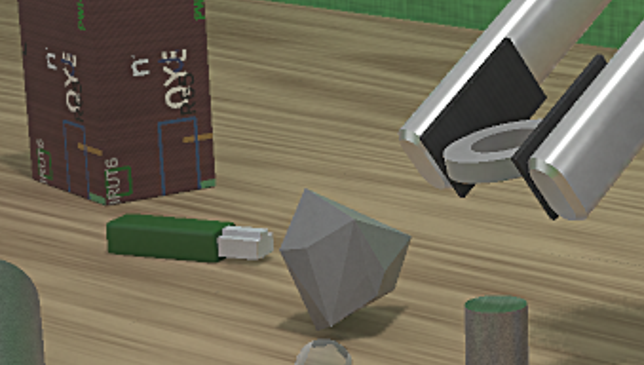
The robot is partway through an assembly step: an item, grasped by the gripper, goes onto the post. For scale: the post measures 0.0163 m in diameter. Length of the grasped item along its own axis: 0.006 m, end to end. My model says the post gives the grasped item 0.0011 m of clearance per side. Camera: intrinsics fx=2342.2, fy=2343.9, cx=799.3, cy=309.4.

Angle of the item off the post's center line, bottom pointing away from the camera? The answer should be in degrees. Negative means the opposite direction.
3
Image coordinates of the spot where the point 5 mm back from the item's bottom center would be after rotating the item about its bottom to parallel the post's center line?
[510, 142]
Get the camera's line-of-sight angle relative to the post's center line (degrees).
74°
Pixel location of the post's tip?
[495, 304]
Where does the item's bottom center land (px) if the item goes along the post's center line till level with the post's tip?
[514, 297]
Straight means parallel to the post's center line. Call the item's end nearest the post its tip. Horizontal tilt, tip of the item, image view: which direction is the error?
Right
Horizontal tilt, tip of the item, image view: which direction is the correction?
Left
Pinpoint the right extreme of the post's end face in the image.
[527, 303]
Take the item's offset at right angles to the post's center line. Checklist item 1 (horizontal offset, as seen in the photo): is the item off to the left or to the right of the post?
Right
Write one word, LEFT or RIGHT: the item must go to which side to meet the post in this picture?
LEFT
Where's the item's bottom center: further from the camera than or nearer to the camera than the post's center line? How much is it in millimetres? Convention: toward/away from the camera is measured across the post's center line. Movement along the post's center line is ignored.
further, 5.5 mm
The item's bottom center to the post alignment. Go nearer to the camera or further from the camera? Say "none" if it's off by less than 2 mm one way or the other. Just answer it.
nearer
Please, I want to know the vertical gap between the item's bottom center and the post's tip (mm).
36.3 mm
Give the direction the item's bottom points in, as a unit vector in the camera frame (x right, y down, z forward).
[0.18, 0.92, 0.35]
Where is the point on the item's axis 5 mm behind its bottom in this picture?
[506, 143]
